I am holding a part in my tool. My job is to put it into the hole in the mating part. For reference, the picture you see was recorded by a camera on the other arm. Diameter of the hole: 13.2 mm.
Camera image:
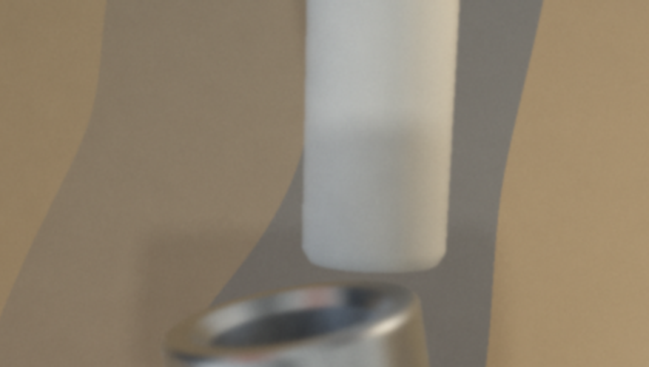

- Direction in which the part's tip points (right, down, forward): [-0.03, 0.96, 0.27]
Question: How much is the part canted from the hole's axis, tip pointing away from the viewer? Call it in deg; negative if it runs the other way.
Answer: -2
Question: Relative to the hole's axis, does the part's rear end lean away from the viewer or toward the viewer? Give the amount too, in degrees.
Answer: 2 deg away
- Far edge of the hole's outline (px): [289, 295]
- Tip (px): [373, 260]
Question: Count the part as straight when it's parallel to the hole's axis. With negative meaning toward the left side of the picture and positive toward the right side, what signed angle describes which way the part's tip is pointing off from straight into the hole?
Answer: -11°
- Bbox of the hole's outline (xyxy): [204, 291, 373, 342]
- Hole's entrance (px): [289, 315]
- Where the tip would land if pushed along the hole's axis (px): [375, 274]
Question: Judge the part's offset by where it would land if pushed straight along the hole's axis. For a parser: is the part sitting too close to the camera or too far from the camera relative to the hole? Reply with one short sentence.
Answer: It is too far from the camera.
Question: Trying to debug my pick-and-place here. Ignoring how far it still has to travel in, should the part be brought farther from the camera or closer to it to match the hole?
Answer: Closer
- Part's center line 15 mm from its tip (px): [380, 76]
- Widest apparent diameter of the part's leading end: 127 px
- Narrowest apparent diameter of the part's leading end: 22 px
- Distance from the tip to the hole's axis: 11.7 mm
